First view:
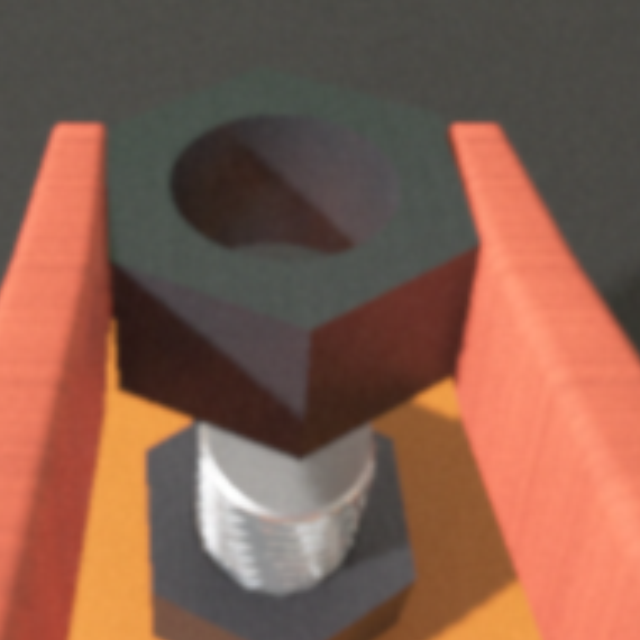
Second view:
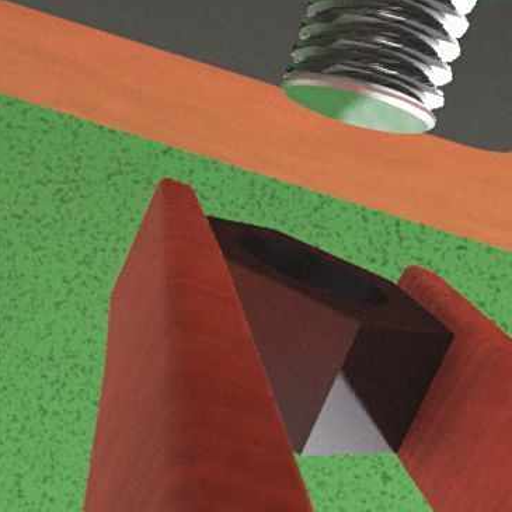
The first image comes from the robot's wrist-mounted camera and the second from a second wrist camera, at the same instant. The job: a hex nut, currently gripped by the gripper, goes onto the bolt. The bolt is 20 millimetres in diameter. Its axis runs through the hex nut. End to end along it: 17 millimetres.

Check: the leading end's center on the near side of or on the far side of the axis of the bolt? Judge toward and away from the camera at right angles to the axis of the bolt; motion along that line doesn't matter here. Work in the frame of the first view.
far side
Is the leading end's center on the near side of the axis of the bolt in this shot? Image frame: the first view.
no
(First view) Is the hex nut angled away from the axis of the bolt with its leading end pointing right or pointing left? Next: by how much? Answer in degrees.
3.2° right
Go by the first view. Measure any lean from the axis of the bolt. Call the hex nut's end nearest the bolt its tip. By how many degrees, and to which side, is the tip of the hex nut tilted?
3.2° to the right
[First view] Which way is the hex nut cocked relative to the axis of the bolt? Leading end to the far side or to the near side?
near side
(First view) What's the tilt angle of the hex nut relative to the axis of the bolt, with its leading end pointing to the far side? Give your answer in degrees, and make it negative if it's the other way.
-13.1
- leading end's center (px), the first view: x=276, y=314
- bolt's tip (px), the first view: x=288, y=435
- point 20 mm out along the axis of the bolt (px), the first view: x=303, y=345
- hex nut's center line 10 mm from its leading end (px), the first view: x=280, y=239
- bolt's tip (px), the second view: x=353, y=110
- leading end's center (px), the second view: x=310, y=267
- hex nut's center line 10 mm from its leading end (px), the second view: x=281, y=333
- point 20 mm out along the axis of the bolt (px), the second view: x=305, y=257
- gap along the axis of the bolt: 20.9 mm
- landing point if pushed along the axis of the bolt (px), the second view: x=359, y=118
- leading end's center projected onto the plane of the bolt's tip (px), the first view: x=264, y=411
